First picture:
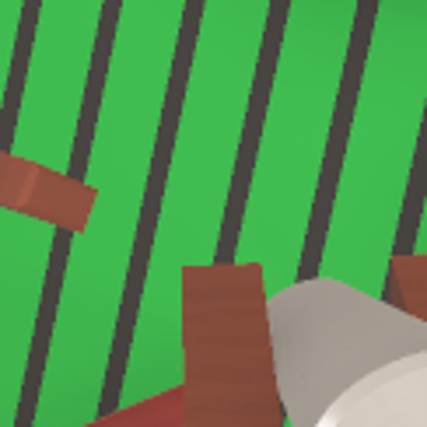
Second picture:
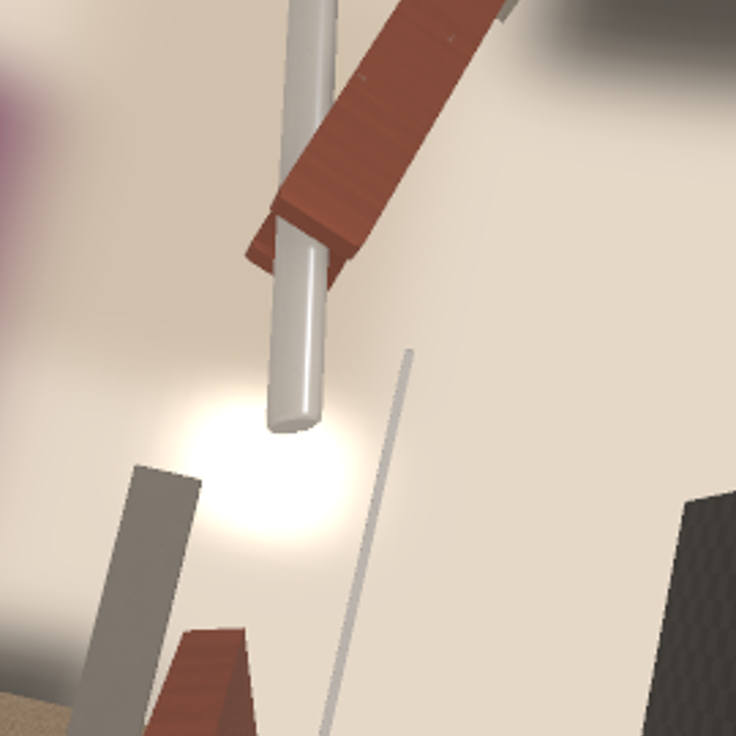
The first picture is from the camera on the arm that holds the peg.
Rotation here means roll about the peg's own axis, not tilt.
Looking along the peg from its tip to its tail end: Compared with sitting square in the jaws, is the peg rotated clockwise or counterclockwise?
clockwise
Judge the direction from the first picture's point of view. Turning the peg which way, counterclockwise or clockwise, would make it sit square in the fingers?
clockwise
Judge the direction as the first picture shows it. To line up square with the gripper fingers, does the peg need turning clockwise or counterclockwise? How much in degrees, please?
21° clockwise
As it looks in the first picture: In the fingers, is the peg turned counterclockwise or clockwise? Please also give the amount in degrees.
21° counterclockwise
